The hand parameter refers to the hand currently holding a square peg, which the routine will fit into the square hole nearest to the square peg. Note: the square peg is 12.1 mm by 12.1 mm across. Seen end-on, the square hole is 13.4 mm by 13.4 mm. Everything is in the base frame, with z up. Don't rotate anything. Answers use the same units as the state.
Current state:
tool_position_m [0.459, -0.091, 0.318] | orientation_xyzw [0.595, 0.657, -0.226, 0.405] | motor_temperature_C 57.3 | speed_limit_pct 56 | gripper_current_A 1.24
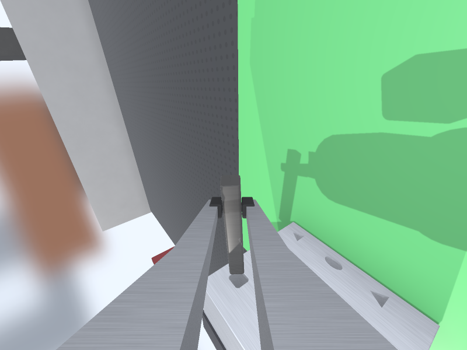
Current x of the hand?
0.459 m
